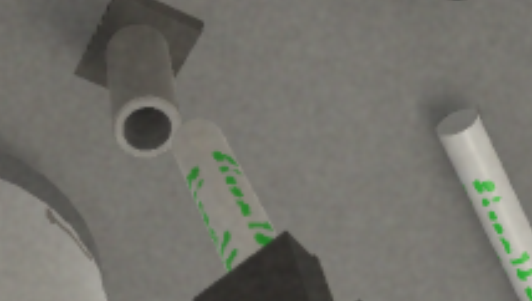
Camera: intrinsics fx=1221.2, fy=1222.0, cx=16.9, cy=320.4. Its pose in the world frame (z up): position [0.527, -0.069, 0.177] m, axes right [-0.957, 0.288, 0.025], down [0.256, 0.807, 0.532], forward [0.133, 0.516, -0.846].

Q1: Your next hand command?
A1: Tilt the grasped peg's tail end 7° left and 2° to the far side, pivoting on its tip. Move the grasped peg 6.0 mm left and 3.7 mm to the far side. Then push it straight in.

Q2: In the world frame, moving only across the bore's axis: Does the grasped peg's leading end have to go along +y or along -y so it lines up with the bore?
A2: +y

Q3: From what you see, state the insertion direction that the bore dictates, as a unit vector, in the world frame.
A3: [-0.07, -0.08, -0.99]

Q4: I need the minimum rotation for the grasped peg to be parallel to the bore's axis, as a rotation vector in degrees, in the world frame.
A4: [-2, 7, 0]

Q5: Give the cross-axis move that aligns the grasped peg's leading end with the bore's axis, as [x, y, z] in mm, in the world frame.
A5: [6.3, 3.3, -0.7]
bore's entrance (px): (147, 129)
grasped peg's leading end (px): (196, 142)
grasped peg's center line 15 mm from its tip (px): (225, 199)
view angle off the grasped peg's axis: 29°
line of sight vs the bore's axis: 29°
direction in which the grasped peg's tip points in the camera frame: [-0.10, -0.56, 0.82]
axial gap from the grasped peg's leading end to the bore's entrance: 12.3 mm
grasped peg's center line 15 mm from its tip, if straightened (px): (209, 207)
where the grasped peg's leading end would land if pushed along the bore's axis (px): (187, 96)
